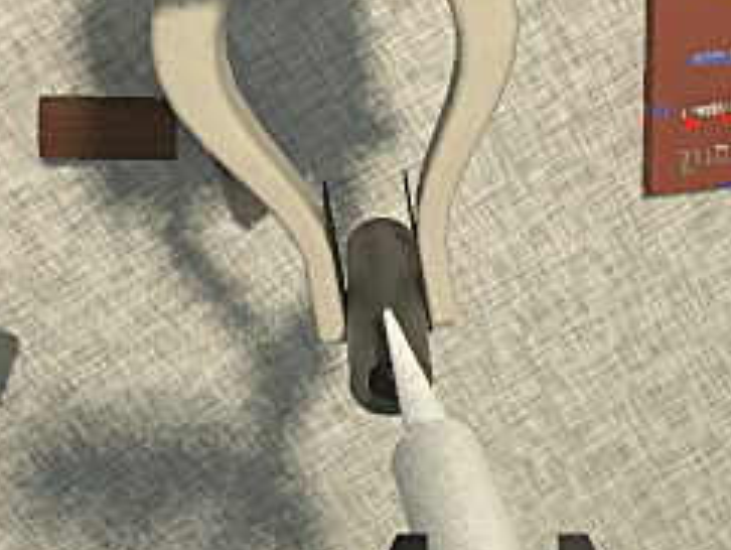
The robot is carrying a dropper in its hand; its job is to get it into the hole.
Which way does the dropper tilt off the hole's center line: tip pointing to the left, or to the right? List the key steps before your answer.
Tip at x=387, y=313
50 mm back along its center line: x=446, y=485
If it were straight, that would be at x=400, y=491
The difference has a component of 46.2 px to the right
At about 7.53 px/mm, that's 46.2 / 7.53 = 6.1 mm
Its back end leans asin(6.1 / 50) = 7° that way, so its tip points to the left
Answer: left
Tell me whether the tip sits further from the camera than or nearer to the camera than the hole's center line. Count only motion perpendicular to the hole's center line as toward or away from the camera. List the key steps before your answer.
Tip at x=387, y=313, hole at x=390, y=380
Gap along the axis ≈ 3.3 mm
Pushed straight in, it lands at x=386, y=303
Its miss has a component of 76.7 px nearer to the camera
Scale that way ≈ 5.19 px/mm
Offset = 76.7 / 5.19 = 14.8 mm
Answer: nearer
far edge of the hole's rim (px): x=392, y=400
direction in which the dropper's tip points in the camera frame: [-0.22, -0.42, 0.88]
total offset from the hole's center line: 14.8 mm
